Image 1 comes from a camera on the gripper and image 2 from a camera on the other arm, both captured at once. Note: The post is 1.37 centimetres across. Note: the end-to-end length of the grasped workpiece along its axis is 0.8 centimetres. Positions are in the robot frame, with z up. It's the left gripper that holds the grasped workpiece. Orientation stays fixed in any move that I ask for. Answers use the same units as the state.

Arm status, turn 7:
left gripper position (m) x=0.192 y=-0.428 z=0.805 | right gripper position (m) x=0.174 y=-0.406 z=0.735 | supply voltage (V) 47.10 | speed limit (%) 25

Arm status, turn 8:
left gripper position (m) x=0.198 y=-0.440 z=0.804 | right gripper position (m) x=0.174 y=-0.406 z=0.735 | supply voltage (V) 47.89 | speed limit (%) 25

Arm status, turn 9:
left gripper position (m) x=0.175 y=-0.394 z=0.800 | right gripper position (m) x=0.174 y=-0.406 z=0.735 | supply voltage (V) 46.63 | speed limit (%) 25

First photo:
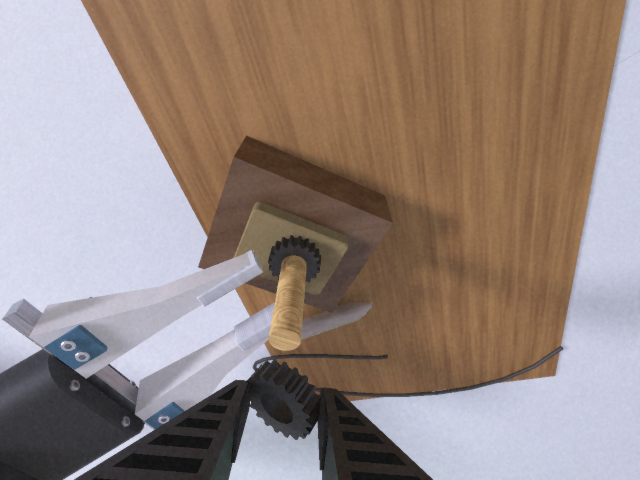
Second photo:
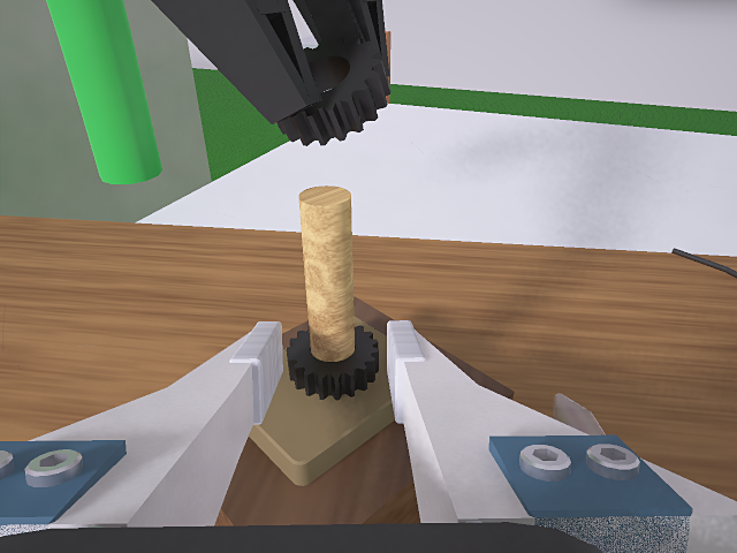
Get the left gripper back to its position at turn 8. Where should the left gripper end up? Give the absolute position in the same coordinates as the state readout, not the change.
x=0.198 y=-0.440 z=0.804

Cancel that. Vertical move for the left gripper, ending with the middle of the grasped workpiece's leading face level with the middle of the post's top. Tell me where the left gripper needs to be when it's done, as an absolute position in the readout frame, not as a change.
x=0.175 y=-0.394 z=0.778

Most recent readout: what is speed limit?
25%
